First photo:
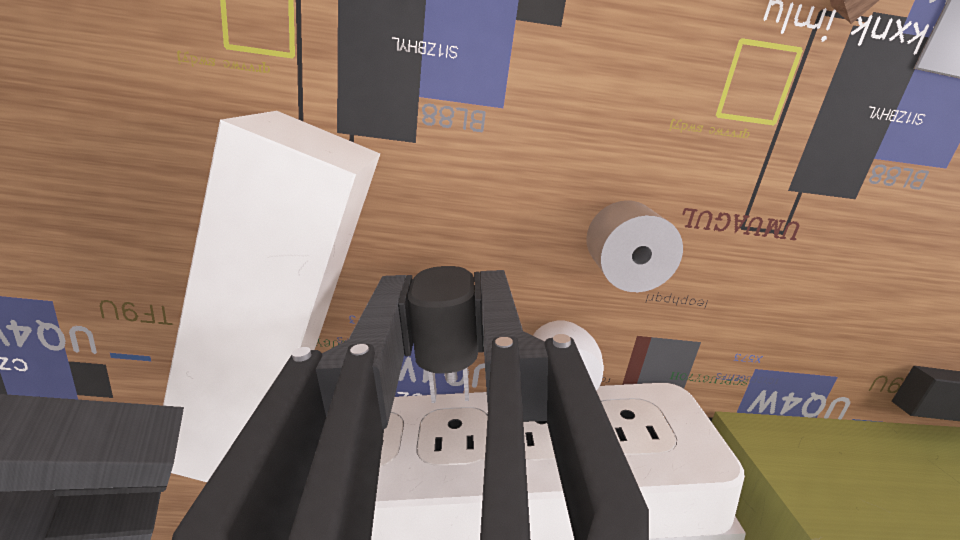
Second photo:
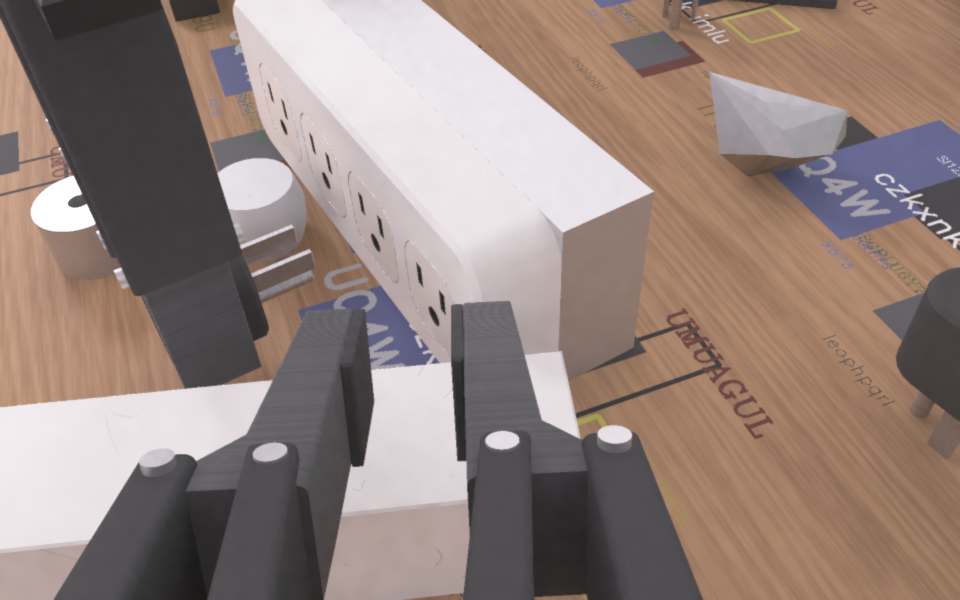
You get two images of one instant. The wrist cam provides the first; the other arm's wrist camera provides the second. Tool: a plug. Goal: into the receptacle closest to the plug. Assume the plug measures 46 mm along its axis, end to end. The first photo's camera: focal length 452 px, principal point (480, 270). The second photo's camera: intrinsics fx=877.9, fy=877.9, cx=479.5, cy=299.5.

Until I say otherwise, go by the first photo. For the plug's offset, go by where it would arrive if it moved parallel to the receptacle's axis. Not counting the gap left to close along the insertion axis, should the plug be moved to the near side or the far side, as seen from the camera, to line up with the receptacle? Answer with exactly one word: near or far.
near
